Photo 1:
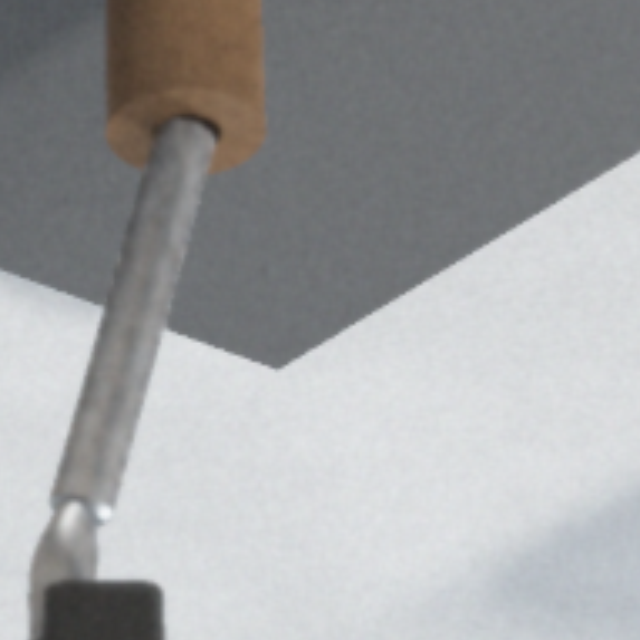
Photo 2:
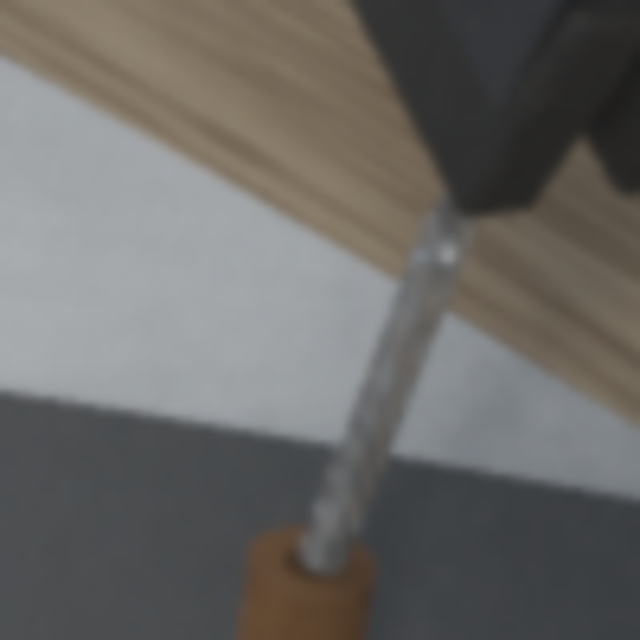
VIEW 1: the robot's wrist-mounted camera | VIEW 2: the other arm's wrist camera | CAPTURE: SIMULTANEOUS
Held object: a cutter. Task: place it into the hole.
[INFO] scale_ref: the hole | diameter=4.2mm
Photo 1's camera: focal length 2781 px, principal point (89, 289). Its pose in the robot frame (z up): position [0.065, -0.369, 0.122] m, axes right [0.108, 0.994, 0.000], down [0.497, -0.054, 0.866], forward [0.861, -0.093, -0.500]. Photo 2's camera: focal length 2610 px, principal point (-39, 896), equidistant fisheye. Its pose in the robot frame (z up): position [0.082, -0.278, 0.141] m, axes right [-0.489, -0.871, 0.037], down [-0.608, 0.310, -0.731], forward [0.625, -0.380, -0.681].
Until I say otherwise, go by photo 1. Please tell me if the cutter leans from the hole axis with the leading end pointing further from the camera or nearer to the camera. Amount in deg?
0 deg

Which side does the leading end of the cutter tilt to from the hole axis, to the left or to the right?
Right

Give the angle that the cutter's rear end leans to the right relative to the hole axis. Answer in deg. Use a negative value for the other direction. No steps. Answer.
-14

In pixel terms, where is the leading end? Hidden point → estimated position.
(186, 132)

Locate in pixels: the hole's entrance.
(185, 133)

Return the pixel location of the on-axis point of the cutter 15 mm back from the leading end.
(123, 354)

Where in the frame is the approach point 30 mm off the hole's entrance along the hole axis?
(195, 610)

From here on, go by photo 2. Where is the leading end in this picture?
(319, 564)

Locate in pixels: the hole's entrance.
(312, 563)

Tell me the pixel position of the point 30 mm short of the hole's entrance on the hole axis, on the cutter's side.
(364, 192)

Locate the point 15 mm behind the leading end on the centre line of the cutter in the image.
(389, 382)

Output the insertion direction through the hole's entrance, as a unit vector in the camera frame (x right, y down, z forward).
[-0.04, 0.73, 0.68]

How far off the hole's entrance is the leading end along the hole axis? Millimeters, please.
0 mm

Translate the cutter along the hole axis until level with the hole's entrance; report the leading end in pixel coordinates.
(318, 570)

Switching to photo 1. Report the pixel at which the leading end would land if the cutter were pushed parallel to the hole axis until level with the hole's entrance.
(186, 124)
